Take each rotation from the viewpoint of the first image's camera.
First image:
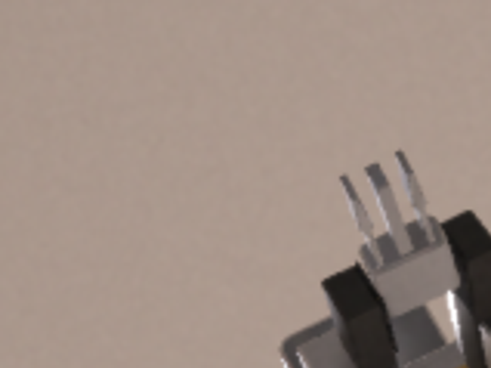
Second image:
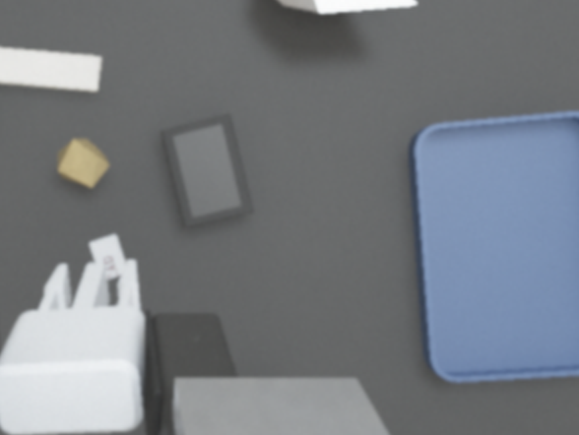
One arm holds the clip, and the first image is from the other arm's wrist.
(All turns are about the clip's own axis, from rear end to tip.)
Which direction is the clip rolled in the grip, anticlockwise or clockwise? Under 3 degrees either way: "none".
Clockwise
